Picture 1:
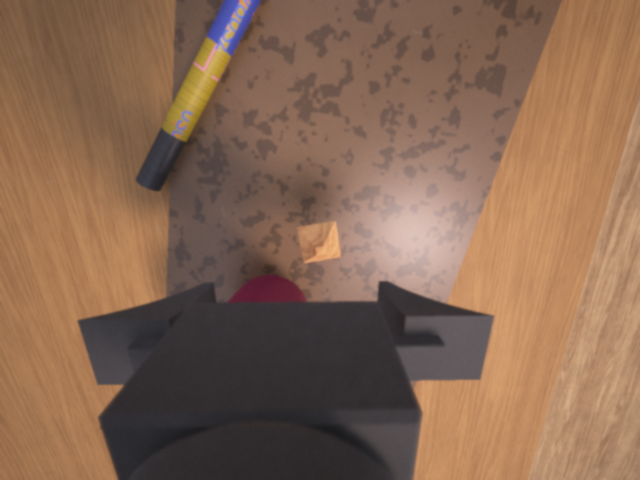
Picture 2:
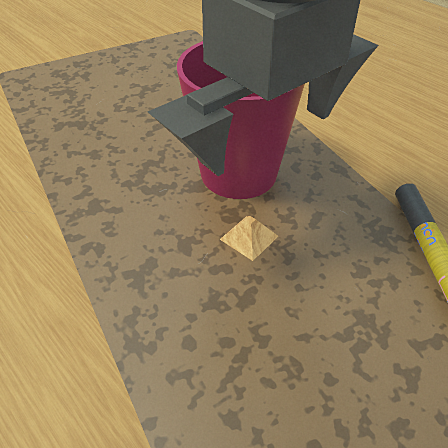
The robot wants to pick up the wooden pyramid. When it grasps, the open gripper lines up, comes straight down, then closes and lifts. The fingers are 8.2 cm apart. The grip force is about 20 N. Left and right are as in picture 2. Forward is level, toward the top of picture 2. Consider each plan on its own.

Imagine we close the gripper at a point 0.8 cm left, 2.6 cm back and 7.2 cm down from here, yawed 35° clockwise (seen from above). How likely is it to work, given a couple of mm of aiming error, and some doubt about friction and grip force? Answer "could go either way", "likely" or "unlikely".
unlikely

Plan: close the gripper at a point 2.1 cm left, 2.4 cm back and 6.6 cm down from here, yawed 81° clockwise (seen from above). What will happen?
The fingers miss it, and close on air.
